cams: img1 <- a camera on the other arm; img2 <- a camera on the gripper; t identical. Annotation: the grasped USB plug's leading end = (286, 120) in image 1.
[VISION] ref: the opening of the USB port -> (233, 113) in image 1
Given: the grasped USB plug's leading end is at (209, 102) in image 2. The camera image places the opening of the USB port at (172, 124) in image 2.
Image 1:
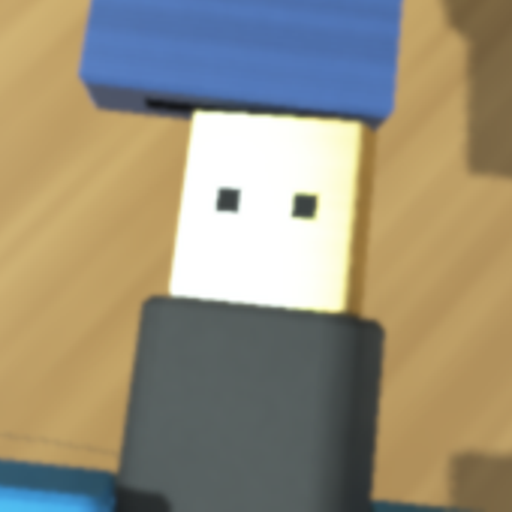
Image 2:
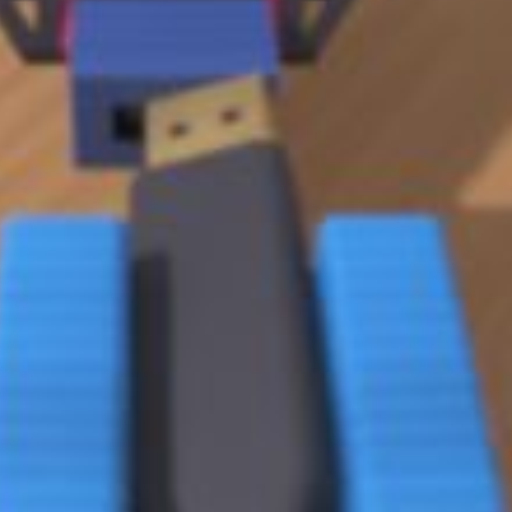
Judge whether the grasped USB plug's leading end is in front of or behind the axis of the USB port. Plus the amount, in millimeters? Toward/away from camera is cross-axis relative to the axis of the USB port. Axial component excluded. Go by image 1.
In front, 3 mm
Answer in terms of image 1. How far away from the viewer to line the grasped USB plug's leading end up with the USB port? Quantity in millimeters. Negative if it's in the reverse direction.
3
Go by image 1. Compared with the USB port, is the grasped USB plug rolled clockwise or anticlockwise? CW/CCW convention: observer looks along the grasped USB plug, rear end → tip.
Anticlockwise
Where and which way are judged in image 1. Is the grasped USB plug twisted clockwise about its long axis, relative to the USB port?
No
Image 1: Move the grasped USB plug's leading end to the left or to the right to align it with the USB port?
Left
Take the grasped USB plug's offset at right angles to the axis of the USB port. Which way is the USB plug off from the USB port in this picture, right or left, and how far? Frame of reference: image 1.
Right, 4 mm
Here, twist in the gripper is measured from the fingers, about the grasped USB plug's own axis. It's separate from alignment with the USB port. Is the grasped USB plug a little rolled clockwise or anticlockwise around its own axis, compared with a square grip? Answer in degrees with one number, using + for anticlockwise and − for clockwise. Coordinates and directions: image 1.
20
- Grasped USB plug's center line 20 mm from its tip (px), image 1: (250, 443)
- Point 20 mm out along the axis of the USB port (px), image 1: (195, 424)
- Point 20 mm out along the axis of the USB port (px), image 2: (177, 269)
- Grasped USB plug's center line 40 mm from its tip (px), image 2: (230, 436)
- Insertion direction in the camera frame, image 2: [0.00, -0.69, 0.72]
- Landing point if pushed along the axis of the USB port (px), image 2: (209, 99)
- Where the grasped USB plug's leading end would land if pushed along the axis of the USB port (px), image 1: (287, 112)
